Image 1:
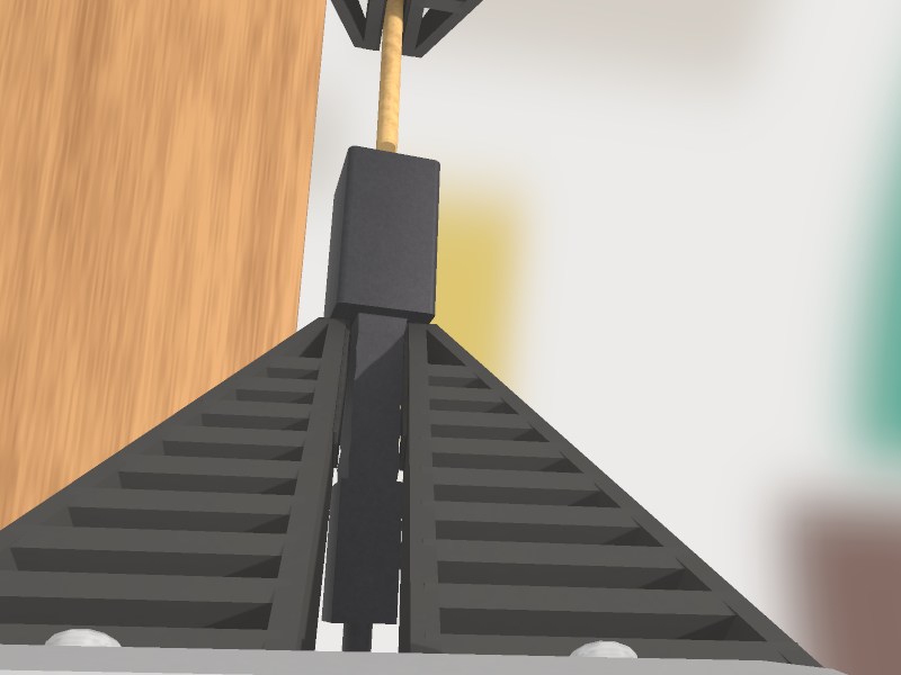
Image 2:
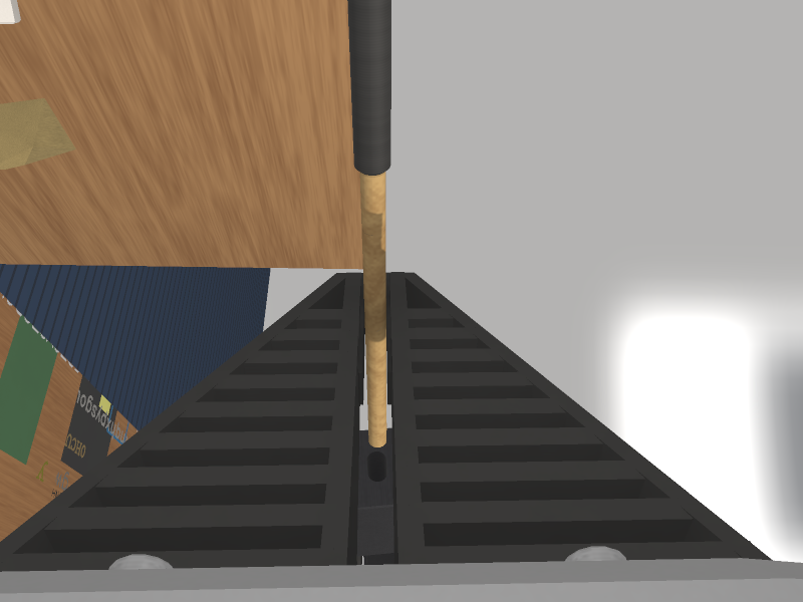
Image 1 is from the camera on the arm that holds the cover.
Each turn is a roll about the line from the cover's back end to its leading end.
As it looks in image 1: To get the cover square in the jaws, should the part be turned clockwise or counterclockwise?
counterclockwise
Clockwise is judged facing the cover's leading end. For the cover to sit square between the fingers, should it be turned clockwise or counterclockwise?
clockwise
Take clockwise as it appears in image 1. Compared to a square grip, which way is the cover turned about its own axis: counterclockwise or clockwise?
clockwise
